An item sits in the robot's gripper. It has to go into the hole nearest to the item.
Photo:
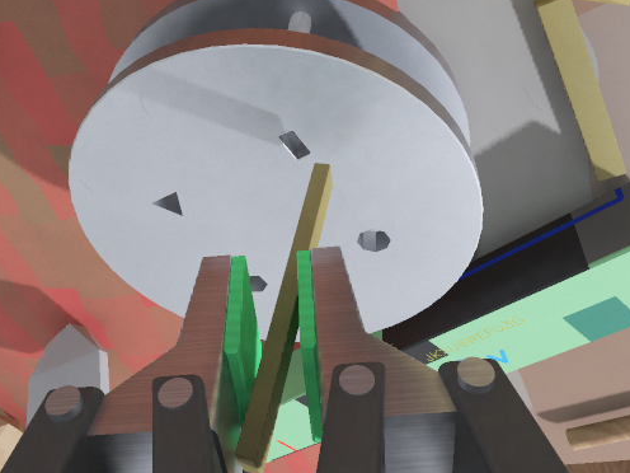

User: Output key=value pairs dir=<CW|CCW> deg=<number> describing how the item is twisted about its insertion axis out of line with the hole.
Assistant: dir=CW deg=29
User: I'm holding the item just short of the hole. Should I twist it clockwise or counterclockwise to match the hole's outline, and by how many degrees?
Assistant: Counterclockwise, 29 degrees.
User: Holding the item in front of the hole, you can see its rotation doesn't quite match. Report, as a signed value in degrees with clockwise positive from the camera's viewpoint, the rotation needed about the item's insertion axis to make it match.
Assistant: -29 degrees
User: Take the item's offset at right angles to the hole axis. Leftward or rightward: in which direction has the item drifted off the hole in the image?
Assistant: Rightward
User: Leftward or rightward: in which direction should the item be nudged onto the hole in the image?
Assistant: Leftward
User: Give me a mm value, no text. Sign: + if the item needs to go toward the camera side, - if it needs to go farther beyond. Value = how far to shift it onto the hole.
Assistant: 1
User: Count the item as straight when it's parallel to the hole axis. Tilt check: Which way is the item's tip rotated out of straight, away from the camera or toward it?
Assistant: The tip is rotated 9° toward the camera.
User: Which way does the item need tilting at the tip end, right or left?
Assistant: Left
